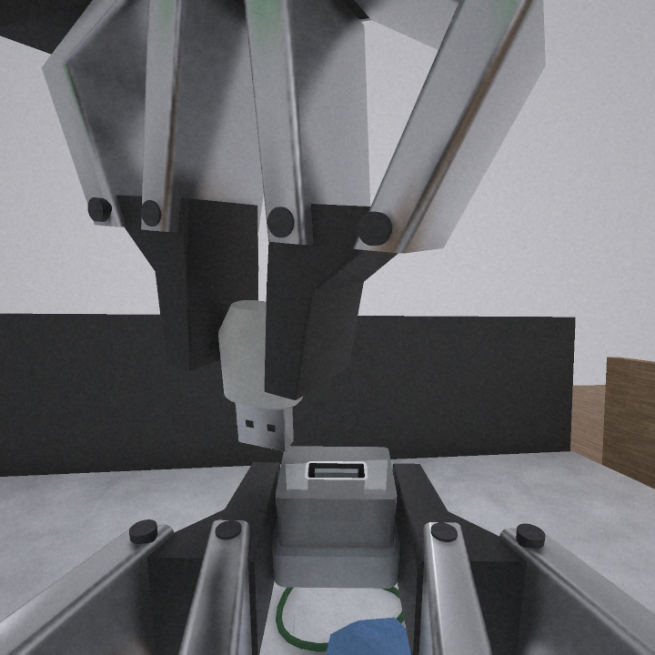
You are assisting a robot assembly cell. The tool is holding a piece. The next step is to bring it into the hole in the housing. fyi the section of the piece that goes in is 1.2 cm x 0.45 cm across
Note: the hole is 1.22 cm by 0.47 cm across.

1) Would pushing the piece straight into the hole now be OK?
No. Roll the piece 17 degrees counterclockwise, as seen from its tail end. Move the piece 15.5 mm right and 7.9 mm to the near side. Then push it straight in.

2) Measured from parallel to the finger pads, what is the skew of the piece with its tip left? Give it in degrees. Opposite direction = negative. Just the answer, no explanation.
0

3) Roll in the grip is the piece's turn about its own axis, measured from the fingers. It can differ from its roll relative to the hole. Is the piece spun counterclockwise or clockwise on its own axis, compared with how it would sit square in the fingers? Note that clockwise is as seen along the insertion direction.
Counterclockwise

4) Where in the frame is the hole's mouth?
(336, 470)

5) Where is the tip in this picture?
(266, 441)

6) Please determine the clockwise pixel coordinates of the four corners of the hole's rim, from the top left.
(309, 463), (363, 463), (364, 478), (307, 477)

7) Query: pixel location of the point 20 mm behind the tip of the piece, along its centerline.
(261, 363)

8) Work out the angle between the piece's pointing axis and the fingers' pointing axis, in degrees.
7

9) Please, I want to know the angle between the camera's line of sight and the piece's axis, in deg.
55

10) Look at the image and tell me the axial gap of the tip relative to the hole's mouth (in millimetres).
2.8

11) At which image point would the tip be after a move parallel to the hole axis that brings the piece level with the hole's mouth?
(266, 451)

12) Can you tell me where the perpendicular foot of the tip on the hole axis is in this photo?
(336, 459)

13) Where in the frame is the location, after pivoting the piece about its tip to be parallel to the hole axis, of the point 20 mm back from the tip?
(260, 363)
